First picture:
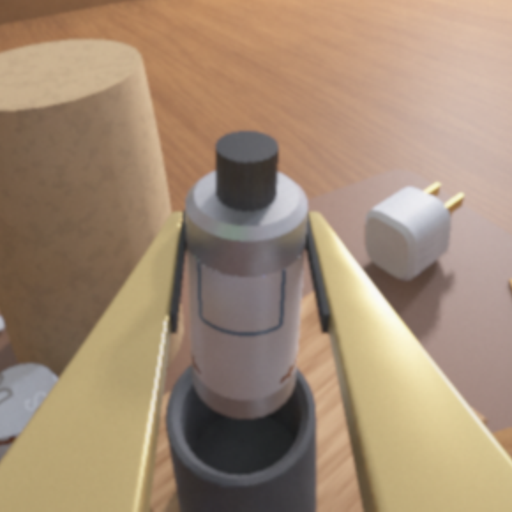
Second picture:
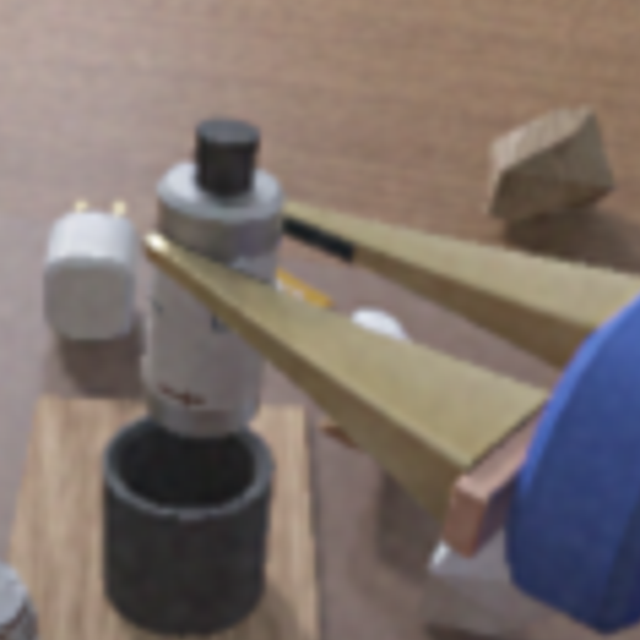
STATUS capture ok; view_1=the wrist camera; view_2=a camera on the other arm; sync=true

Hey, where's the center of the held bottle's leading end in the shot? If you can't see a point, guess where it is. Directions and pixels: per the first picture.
(243, 374)
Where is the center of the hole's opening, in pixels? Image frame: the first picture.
(240, 406)
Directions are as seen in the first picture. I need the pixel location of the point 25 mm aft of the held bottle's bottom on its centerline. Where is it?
(244, 301)
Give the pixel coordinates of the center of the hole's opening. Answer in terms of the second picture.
(187, 459)
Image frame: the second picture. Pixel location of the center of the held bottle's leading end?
(200, 408)
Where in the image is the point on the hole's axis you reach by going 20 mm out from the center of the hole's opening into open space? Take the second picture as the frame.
(190, 389)
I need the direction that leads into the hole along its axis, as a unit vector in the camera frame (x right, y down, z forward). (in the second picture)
[-0.05, 0.78, 0.62]
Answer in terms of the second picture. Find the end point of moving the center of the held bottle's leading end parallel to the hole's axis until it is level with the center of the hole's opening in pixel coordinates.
(198, 459)
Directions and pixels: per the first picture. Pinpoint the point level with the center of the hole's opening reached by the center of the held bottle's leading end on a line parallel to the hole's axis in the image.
(246, 412)
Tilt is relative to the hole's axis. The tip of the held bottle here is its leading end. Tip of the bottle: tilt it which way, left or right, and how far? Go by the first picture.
4° to the right
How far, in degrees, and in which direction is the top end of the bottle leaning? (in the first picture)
4° to the right
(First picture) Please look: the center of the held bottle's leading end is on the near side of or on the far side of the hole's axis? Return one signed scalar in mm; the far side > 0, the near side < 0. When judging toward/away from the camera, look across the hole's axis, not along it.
-1.8
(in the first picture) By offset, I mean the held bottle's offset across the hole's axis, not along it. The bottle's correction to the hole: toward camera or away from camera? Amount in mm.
Away from camera, 1.8 mm.
